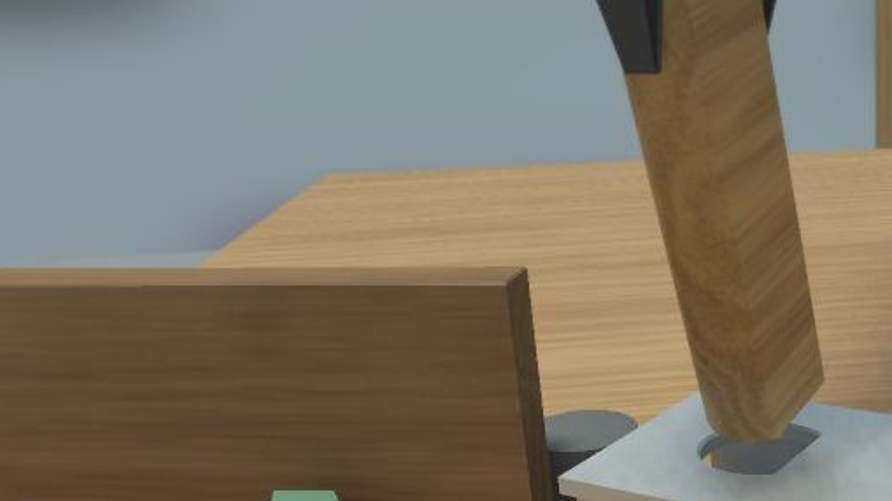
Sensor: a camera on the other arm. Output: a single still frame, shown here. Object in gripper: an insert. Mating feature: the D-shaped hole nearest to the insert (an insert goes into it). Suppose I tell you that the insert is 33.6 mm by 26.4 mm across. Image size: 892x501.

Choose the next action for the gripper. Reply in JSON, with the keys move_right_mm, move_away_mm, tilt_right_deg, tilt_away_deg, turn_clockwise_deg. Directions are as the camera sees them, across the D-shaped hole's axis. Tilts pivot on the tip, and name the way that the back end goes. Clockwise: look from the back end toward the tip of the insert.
{"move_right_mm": -2.0, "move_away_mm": 0.2, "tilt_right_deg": 8, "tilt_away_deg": 13, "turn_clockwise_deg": -2}

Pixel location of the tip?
(770, 408)

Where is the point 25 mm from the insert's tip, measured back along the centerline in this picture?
(753, 326)

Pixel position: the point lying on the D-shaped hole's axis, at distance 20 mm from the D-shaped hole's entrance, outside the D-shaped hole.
(761, 376)

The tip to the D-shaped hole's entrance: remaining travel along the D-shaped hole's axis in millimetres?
11.1 mm

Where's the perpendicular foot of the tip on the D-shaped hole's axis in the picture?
(762, 408)

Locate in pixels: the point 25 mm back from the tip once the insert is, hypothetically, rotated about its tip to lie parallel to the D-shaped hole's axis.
(766, 316)

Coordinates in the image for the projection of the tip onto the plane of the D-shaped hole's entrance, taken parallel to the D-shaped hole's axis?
(771, 447)

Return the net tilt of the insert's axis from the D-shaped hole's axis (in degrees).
15

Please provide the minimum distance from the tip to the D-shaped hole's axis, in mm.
2.0
